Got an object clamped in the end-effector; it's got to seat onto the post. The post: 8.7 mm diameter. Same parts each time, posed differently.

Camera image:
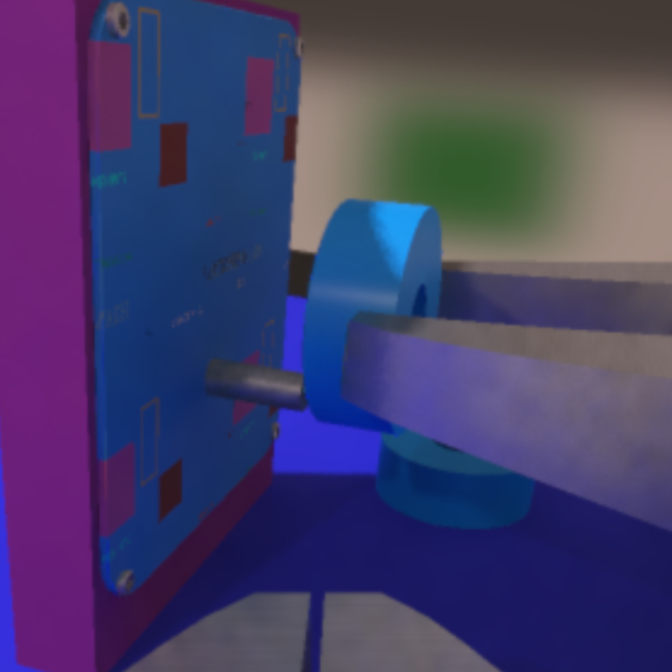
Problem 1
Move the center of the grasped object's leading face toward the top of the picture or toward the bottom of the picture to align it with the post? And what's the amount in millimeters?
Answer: down, 18.3 mm
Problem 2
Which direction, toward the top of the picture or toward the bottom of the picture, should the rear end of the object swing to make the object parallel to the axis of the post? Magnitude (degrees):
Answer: down, 1 degree
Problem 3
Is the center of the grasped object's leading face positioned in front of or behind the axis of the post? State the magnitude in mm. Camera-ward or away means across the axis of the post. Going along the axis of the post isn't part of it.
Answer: in front, 3.0 mm
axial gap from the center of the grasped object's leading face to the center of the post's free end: 5.2 mm

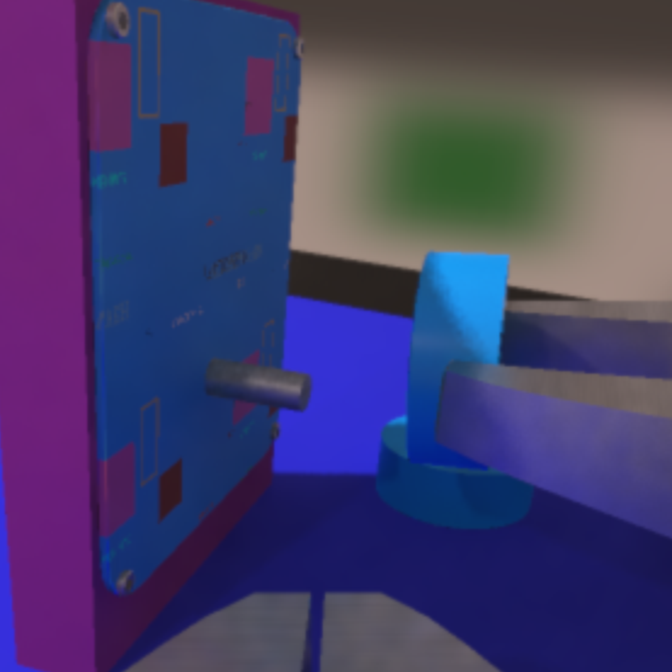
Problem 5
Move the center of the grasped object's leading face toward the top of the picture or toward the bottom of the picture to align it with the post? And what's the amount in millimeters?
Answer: down, 11.7 mm
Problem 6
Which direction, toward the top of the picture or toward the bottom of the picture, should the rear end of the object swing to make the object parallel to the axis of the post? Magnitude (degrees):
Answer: down, 5 degrees
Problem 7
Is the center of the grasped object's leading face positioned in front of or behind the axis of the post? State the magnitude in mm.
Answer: behind, 11.1 mm
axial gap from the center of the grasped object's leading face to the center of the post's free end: 22.4 mm
